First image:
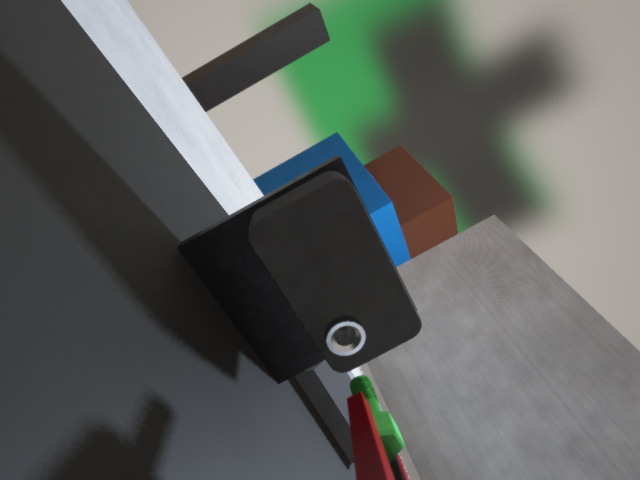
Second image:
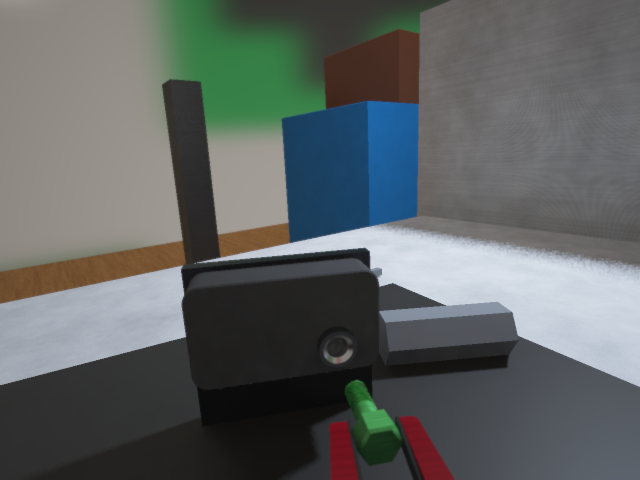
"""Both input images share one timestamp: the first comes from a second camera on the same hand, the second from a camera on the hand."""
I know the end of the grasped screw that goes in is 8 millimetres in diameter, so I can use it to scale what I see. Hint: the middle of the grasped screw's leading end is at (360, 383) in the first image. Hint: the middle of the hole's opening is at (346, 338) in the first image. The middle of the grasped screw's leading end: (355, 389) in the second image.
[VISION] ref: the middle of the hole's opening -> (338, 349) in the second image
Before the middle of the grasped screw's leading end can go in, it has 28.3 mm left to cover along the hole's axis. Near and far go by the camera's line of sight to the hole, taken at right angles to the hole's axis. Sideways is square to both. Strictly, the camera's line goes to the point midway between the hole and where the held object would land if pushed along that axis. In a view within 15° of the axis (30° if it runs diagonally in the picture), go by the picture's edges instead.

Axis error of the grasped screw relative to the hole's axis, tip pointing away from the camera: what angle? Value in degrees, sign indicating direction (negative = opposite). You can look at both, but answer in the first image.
0
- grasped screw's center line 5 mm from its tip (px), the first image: (363, 393)
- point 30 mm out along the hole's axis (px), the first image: (362, 388)
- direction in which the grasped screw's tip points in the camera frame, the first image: [-0.13, -0.33, 0.94]
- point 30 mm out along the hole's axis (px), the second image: (358, 391)
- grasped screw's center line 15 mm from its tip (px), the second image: (368, 418)
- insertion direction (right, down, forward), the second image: [-0.18, -0.21, 0.96]
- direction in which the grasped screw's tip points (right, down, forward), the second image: [-0.18, -0.22, 0.96]
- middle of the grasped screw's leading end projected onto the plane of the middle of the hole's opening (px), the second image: (337, 350)
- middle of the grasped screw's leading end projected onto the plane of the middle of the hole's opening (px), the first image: (345, 338)
